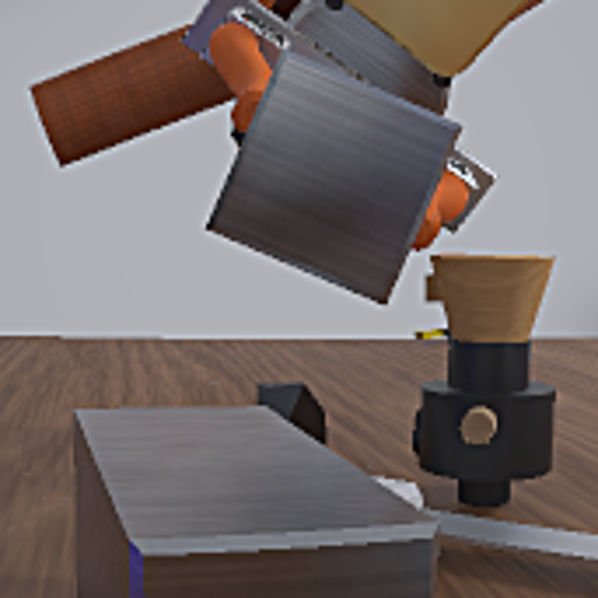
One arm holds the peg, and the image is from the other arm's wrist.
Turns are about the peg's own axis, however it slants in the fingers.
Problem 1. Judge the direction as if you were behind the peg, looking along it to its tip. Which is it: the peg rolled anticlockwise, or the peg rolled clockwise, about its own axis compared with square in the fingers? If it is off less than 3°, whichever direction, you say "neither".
Clockwise
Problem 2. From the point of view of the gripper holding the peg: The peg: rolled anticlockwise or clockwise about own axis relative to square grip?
Clockwise
